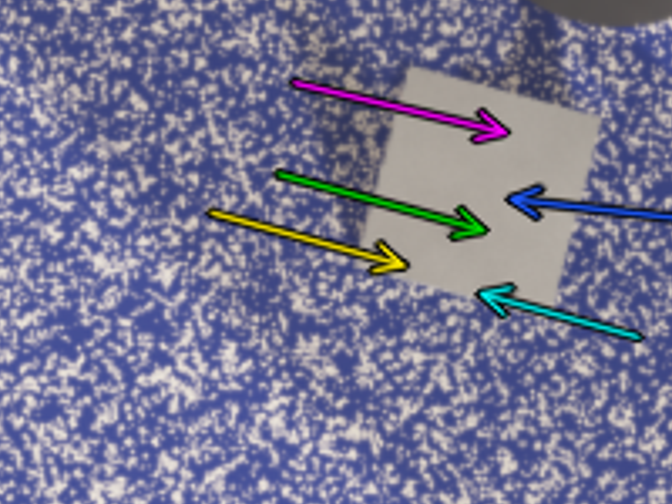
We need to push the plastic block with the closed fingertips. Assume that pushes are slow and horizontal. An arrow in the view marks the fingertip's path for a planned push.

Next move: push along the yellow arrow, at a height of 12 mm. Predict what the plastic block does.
It slides, and turns counterclockwise by about 35° (seen from above).
